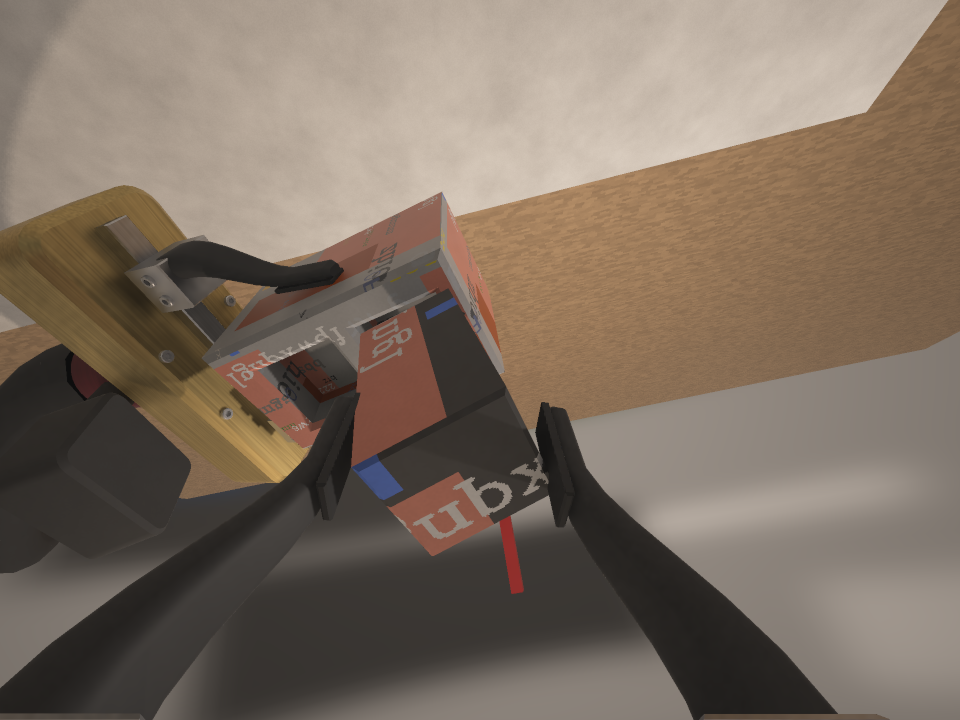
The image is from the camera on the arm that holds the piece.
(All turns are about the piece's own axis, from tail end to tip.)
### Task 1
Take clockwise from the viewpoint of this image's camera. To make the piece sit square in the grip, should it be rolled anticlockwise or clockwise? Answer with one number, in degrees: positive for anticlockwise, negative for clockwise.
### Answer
-29

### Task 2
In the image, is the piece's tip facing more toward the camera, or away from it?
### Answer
Away

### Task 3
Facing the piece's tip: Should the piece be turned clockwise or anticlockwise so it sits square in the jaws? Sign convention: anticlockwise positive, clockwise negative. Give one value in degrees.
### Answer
29
